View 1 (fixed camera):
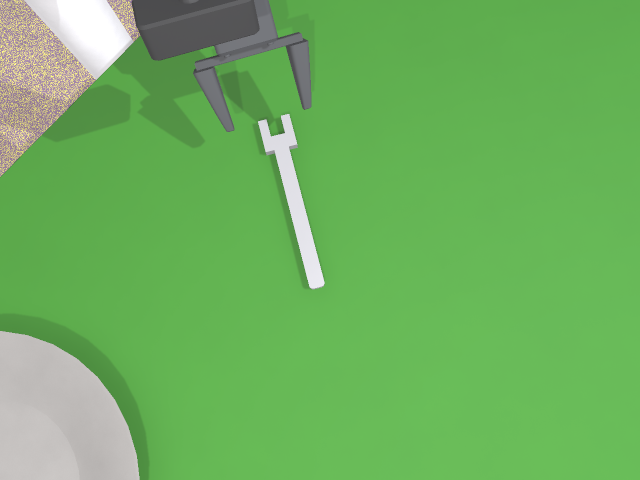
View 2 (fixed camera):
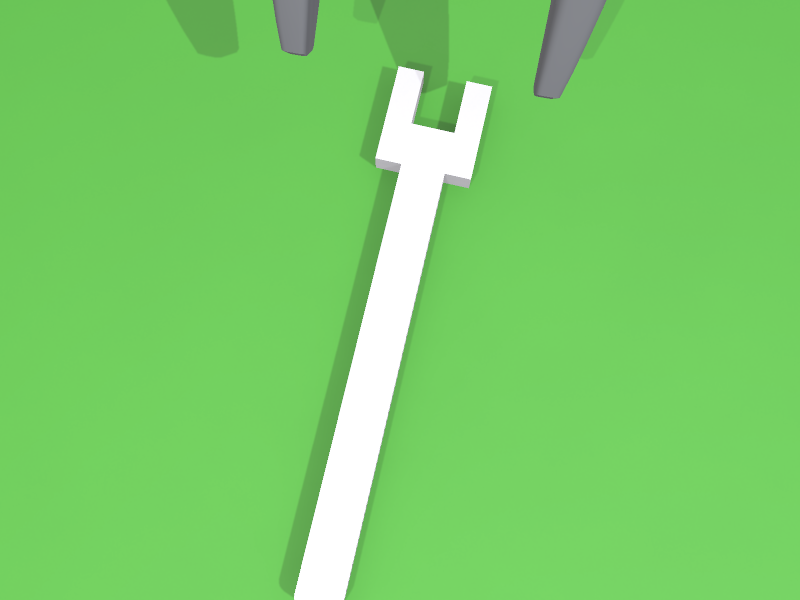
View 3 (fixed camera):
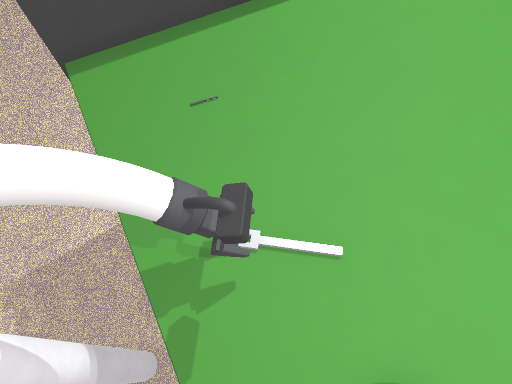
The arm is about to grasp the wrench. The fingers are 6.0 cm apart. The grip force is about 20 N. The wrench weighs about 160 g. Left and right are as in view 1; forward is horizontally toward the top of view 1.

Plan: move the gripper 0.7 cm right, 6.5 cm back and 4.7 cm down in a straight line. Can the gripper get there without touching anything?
No
